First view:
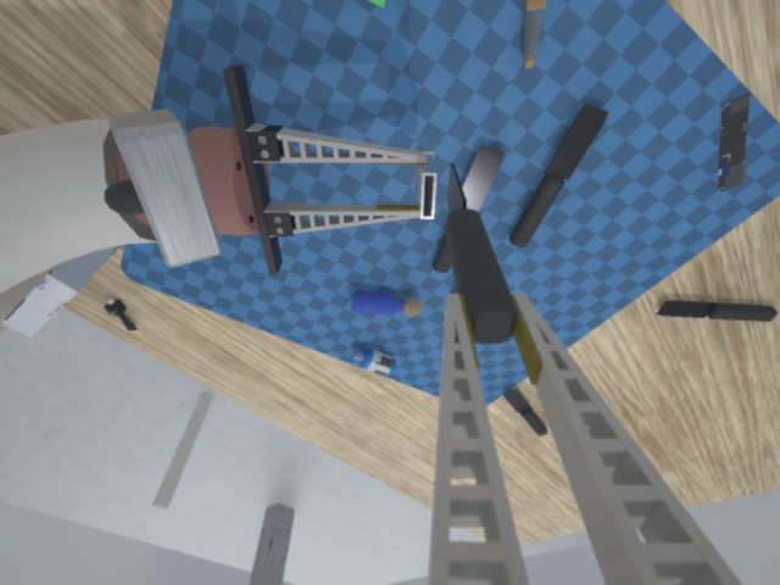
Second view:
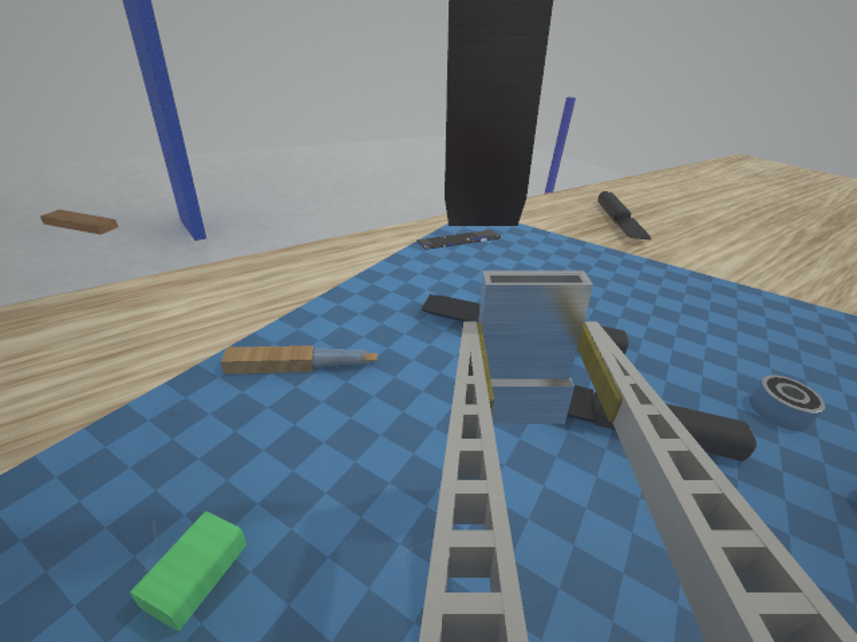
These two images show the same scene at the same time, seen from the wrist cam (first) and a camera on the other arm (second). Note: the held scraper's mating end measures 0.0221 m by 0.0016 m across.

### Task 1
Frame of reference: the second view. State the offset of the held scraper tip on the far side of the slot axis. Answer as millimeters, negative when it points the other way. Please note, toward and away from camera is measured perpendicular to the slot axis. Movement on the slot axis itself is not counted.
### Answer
6.8
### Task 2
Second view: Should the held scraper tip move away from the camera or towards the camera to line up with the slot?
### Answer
towards
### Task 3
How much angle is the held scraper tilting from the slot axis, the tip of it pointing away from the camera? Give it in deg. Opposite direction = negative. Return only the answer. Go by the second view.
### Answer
1
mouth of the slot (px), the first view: (428, 196)
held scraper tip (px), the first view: (449, 180)
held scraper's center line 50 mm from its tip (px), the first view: (461, 220)
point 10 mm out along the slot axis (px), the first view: (429, 203)
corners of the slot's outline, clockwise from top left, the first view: (425, 176), (433, 176), (430, 216), (423, 216)
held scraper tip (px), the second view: (483, 225)
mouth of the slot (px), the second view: (536, 277)
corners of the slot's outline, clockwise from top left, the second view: (490, 273), (579, 273), (584, 281), (492, 281)
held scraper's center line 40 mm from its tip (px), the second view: (496, 59)
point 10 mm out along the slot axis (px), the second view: (541, 244)
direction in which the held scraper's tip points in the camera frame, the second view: [0.00, 0.82, 0.57]
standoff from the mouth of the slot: 11.2 mm
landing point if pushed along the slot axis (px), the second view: (480, 261)
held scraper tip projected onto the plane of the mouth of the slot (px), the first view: (447, 173)
